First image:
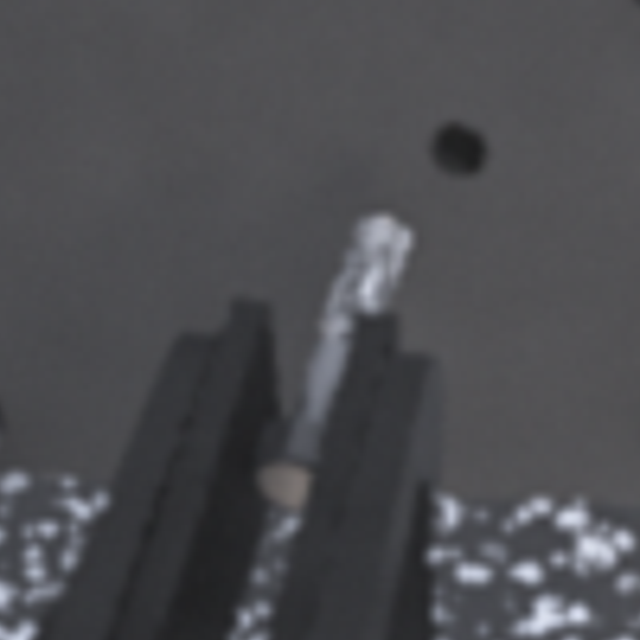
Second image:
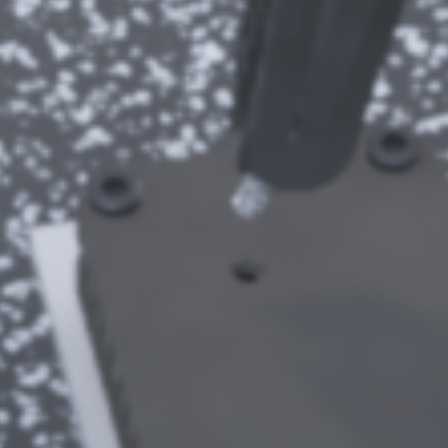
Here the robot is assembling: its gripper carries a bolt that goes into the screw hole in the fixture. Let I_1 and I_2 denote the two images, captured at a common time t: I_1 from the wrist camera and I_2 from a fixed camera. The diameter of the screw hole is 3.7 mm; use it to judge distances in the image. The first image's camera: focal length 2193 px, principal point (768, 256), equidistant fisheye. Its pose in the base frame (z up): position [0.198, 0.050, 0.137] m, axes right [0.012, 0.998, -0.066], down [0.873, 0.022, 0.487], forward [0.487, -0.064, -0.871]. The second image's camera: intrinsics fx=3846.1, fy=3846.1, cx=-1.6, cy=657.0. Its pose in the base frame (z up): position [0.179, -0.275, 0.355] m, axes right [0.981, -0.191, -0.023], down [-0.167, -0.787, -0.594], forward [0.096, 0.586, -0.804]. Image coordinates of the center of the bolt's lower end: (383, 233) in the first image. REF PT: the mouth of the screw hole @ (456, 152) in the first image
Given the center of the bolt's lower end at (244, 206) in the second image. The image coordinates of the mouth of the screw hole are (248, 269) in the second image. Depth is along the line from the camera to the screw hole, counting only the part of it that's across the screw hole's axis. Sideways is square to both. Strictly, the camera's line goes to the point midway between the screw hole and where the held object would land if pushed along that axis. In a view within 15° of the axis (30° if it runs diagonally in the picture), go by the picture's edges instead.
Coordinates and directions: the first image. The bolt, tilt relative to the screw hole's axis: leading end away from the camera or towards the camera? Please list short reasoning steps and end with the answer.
Leading end at (383, 233)
10 mm back along its center line: (334, 371)
If it were straight, that would be at (342, 323)
The difference has a component of 55.5 px away from the camera
At about 15.16 px/mm, that's 55.5 / 15.16 = 3.7 mm
Its back end leans asin(3.7 / 10) = 22° that way, so its leading end points towards the camera
So: towards

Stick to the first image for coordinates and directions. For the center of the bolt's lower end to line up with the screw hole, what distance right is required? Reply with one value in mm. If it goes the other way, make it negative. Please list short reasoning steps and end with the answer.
Leading end at (383, 233), screw hole at (456, 152)
Gap along the axis ≈ 12.9 mm
Pushed straight in, it lands at (428, 134)
Its miss has a component of 32.9 px left
Scale that way ≈ 15.95 px/mm
Offset = 32.9 / 15.95 = 2.1 mm
So: 2.1
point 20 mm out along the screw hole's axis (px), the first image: (387, 315)
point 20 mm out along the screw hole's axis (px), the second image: (253, 151)
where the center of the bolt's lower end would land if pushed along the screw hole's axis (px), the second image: (241, 281)
